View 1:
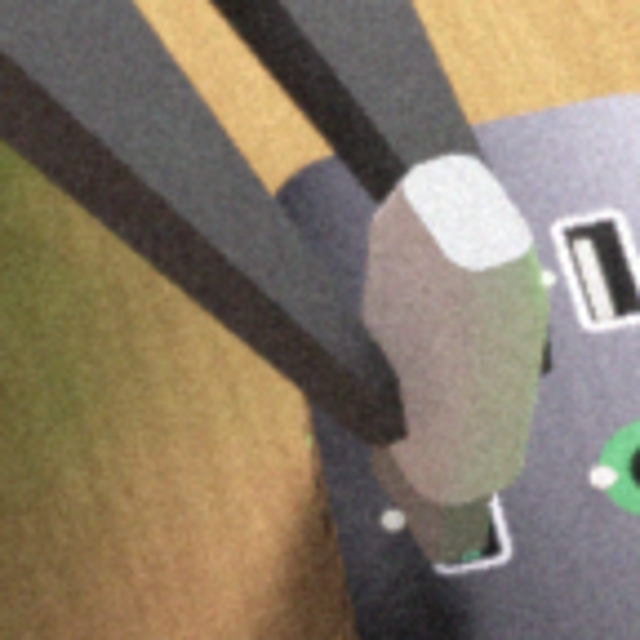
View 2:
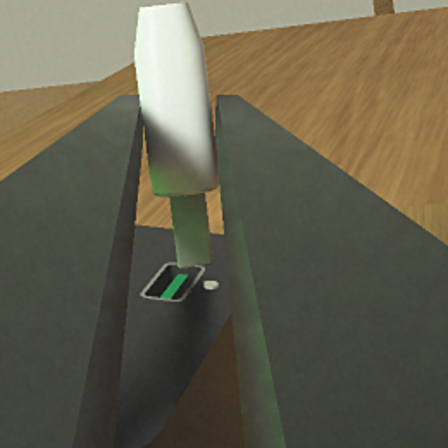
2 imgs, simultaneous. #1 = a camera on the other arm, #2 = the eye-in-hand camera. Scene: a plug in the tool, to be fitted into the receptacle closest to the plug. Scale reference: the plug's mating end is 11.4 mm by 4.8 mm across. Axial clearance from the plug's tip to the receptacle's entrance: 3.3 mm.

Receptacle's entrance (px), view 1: x=459, y=509
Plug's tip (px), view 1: x=427, y=505
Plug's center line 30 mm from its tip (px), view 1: x=460, y=260
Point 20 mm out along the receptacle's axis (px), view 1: x=435, y=339
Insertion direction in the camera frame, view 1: [0.14, 0.71, 0.69]
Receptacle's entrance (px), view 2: x=173, y=281
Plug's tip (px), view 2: x=195, y=256
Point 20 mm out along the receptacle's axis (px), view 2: x=173, y=144
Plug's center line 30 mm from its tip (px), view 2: x=169, y=44
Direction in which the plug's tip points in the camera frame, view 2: [0.12, 0.98, 0.12]
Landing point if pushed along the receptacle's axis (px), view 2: x=195, y=278
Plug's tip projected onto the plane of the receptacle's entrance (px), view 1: x=431, y=532
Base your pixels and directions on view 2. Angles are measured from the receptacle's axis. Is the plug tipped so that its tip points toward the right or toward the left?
Its tip points toward the right.
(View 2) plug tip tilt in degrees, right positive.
7.1
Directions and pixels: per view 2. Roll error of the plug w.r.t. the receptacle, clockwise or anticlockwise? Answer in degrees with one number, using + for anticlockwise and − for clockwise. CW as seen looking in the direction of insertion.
17.0
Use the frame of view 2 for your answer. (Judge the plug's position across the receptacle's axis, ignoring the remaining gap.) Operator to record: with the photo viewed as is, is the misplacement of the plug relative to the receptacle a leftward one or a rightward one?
Rightward
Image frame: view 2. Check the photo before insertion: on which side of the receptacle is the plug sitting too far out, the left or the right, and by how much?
The right, 3.1 mm
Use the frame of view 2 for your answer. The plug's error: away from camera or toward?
Away from the camera.
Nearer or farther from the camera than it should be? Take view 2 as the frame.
farther
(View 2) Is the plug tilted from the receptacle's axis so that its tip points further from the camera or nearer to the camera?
Nearer
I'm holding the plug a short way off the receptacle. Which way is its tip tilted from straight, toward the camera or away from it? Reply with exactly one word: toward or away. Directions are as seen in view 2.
toward
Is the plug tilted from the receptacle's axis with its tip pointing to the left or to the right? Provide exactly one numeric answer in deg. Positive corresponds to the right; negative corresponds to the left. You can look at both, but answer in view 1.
-9.8
